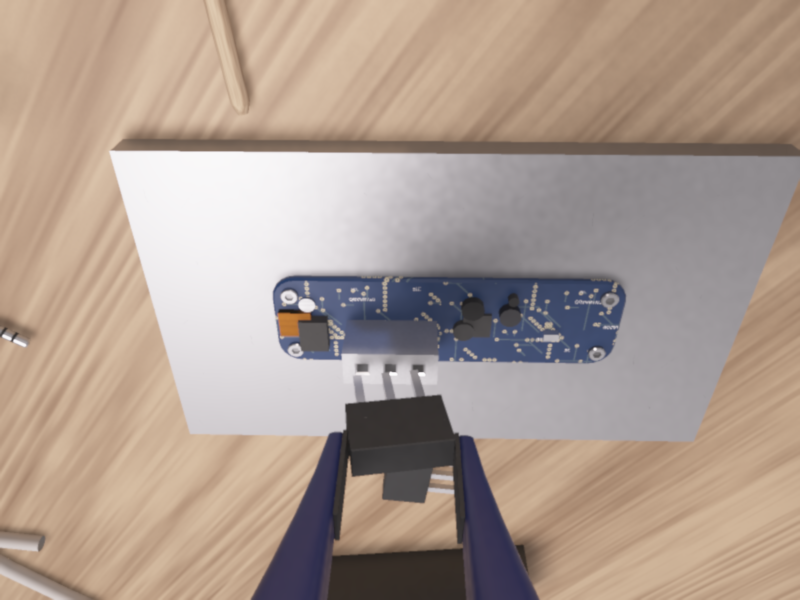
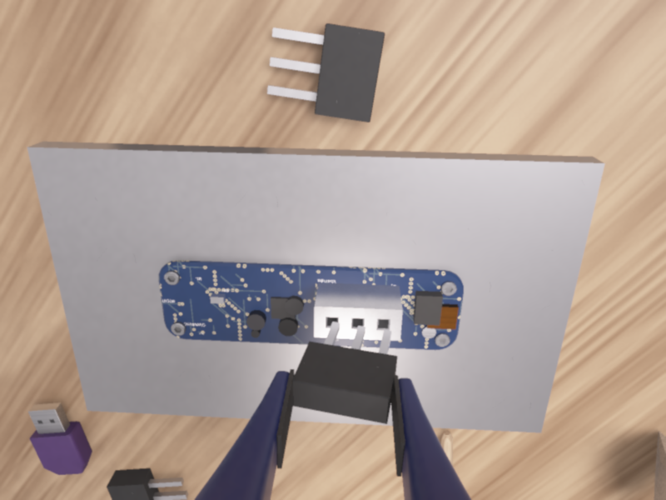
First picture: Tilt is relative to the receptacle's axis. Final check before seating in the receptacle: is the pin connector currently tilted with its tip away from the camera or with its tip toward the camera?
It is tilted with its tip 4° away from the camera.
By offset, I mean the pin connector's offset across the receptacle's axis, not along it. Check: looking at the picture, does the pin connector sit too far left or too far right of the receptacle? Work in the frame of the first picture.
Too far left
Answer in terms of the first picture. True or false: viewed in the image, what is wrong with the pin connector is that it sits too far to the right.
False
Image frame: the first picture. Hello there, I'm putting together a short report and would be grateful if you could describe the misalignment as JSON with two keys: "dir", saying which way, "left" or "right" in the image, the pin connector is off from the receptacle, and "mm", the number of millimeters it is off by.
{"dir": "left", "mm": 1}
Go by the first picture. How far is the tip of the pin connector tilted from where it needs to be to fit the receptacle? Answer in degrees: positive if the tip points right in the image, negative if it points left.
-10°
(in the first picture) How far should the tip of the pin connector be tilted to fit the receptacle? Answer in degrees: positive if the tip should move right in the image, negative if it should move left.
+10°
